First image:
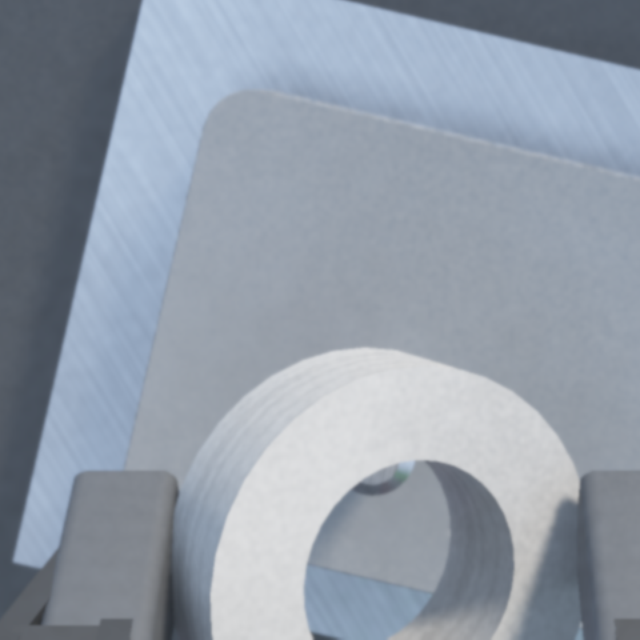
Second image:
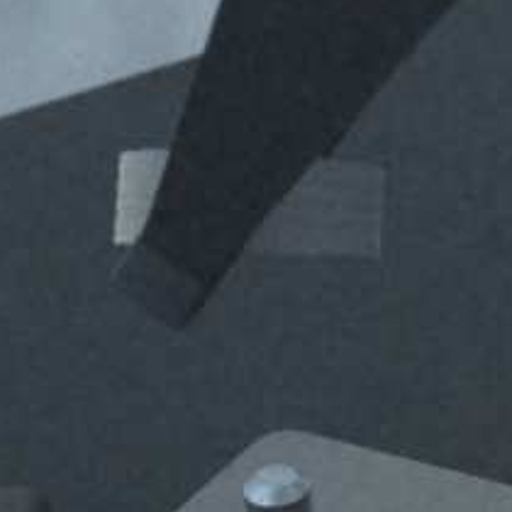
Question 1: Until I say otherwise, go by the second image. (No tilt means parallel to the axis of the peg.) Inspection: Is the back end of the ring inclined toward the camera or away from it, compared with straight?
The back end is inclined 24.8° away from the camera.

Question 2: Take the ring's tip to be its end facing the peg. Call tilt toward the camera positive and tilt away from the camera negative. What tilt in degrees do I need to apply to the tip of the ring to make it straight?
-24.8°

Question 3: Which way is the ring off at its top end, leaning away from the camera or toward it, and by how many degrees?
Away from the camera, 24.8°

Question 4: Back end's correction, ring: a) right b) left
b
